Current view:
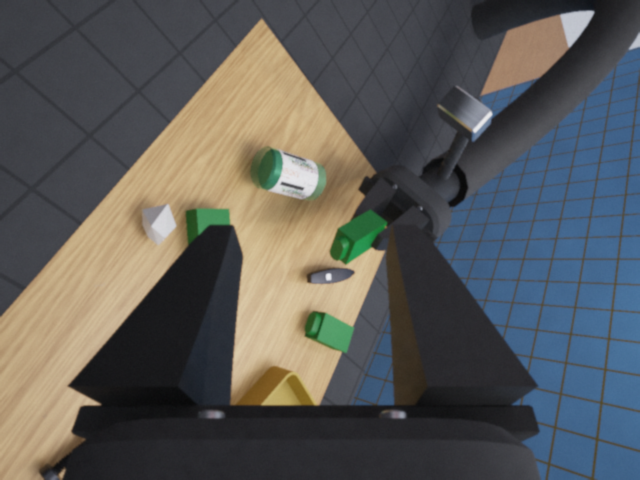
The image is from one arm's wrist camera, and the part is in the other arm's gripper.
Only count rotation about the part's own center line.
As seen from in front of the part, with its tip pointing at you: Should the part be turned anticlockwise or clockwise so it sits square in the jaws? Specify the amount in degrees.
6° clockwise
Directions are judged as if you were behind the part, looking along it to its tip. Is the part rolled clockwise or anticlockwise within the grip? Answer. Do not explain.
clockwise
